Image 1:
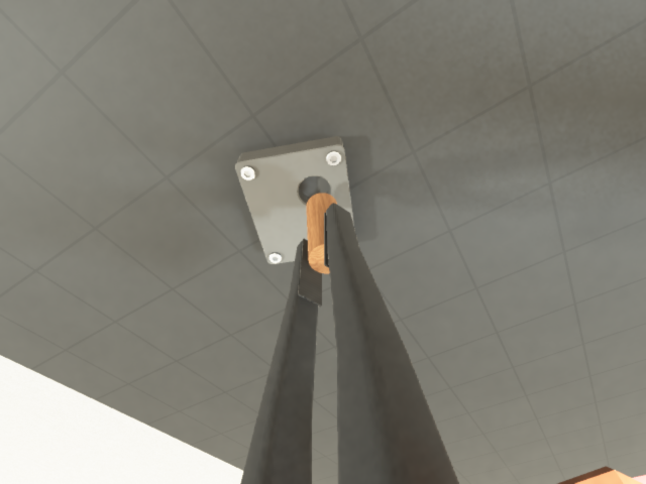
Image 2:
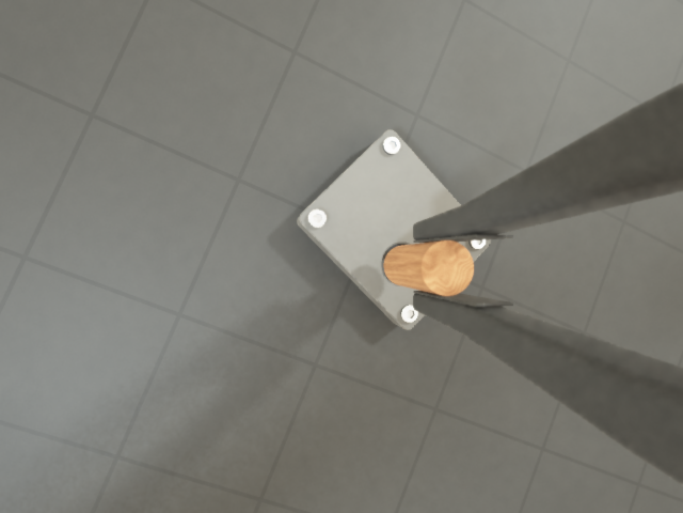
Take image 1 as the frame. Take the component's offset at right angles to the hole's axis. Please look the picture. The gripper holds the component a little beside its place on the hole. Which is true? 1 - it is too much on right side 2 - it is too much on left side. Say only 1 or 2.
1

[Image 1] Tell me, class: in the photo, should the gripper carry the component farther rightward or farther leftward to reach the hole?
It should carry it farther leftward.

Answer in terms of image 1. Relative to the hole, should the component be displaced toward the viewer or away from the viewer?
Toward the viewer
